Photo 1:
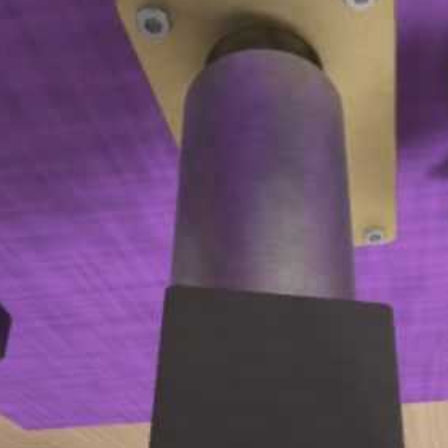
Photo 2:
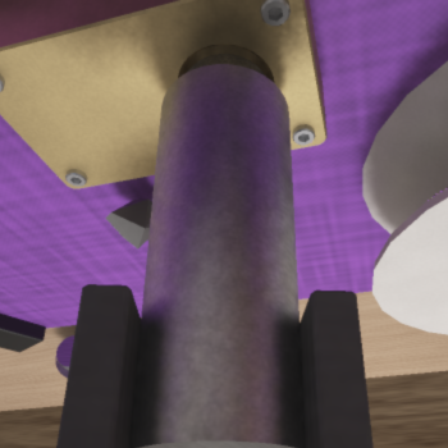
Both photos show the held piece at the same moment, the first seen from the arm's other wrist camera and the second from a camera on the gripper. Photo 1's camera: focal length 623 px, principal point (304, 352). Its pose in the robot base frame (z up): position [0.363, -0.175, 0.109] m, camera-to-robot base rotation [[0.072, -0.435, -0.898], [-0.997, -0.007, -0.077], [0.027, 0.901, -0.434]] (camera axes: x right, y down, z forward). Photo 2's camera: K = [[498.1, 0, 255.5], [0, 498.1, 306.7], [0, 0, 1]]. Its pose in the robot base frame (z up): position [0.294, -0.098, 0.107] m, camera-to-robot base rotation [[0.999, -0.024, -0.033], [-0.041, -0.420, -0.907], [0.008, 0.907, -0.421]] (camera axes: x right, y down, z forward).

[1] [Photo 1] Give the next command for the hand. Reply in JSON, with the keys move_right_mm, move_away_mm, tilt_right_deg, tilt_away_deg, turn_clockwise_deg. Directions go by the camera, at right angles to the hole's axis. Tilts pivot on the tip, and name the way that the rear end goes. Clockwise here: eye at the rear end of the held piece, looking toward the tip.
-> {"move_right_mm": 0.0, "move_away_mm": 0.0, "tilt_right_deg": 0, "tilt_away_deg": 0, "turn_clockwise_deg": 0}
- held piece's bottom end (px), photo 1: (264, 83)
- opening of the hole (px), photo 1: (264, 79)
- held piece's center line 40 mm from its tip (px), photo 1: (264, 277)
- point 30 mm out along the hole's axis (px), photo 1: (264, 217)
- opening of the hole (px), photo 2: (226, 87)
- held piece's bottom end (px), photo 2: (226, 90)
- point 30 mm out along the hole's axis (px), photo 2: (223, 199)
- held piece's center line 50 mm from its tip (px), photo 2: (221, 297)
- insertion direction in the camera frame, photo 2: [-0.01, -0.91, 0.42]
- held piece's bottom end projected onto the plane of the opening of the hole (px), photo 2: (226, 87)
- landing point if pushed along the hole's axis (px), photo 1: (264, 79)
